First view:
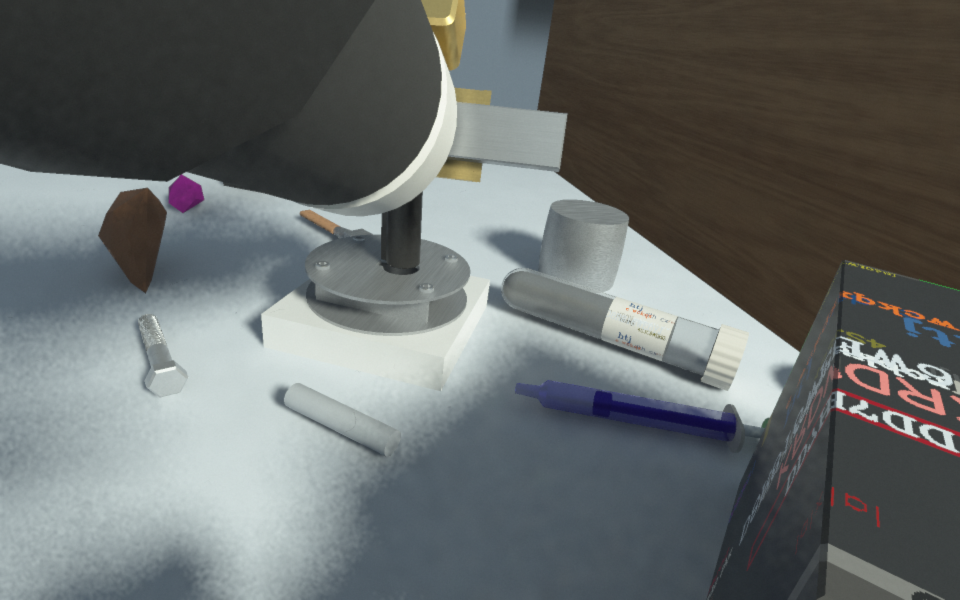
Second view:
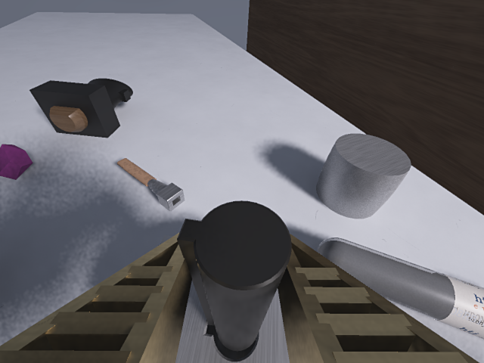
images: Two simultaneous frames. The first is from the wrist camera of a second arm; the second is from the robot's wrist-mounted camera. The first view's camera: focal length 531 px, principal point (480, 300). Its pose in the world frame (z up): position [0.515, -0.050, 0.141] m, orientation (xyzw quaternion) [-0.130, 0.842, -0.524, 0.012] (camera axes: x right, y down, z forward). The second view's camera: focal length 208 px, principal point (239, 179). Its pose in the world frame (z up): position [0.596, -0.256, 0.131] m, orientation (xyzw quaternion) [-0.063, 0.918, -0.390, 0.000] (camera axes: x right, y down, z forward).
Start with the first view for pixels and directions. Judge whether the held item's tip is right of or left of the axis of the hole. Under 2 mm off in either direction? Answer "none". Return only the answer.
none
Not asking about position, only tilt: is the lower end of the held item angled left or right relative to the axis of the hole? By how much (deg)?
Right, 2 deg
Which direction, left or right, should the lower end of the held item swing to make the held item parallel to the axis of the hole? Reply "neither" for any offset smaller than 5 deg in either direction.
neither
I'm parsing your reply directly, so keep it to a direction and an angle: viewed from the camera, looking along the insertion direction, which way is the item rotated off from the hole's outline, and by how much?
clockwise 2°
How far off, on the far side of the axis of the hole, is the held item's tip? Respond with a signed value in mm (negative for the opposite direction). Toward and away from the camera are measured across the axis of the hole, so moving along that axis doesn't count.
1.5
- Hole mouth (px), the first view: (400, 267)
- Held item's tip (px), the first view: (403, 262)
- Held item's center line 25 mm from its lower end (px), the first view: (404, 212)
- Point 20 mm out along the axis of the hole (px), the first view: (402, 227)
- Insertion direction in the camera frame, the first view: [-0.12, 0.89, 0.45]
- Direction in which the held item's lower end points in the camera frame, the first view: [-0.09, 0.89, 0.46]
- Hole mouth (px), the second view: (235, 330)
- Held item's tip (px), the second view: (237, 323)
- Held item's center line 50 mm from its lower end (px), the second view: (240, 270)
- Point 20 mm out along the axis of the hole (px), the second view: (237, 316)
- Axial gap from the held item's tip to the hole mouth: 1.9 mm
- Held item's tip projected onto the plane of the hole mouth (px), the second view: (237, 325)
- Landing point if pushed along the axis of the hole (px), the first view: (403, 265)
